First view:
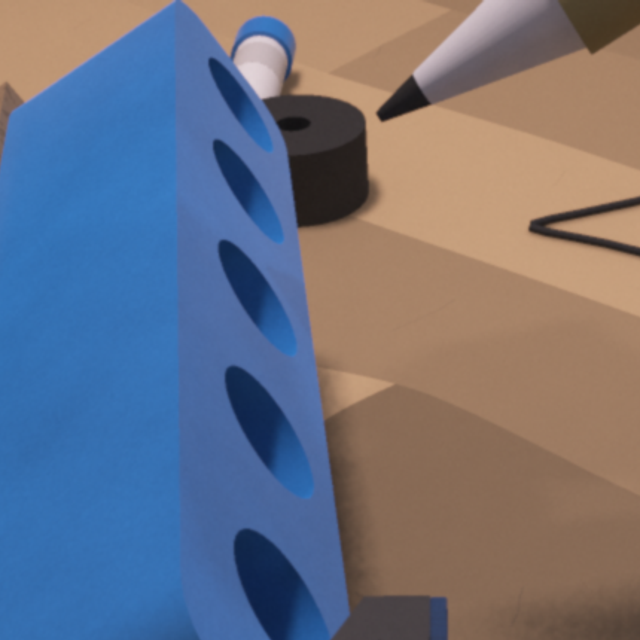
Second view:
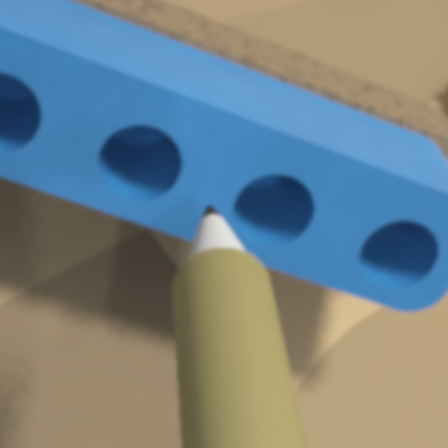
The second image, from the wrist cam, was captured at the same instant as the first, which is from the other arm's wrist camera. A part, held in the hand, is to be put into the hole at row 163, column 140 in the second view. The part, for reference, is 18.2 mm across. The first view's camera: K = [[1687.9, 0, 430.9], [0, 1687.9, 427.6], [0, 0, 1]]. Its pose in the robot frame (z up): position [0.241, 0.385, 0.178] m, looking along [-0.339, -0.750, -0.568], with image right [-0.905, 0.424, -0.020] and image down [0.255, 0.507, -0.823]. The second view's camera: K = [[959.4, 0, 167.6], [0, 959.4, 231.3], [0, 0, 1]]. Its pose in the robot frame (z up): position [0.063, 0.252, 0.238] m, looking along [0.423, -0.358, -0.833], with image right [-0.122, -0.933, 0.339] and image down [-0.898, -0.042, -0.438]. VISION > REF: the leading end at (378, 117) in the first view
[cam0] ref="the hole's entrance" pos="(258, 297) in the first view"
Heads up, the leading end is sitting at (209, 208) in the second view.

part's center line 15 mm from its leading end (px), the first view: (464, 62)
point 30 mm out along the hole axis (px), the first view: (428, 190)
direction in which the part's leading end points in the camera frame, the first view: [-0.84, 0.50, 0.21]
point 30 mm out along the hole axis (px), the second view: (140, 225)
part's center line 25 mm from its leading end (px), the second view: (218, 271)
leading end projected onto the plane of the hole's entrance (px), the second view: (201, 151)
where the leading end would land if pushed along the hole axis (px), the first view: (222, 218)

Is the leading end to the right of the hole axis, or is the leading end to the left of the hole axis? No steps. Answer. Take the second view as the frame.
right

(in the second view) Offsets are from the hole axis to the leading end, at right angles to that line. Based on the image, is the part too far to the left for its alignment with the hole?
No

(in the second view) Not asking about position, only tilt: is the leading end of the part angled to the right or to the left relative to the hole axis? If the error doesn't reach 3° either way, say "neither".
neither

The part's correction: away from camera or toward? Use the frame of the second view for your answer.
Away from the camera.

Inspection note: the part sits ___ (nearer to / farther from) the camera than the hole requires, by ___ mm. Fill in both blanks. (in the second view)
Nearer to, 2 mm
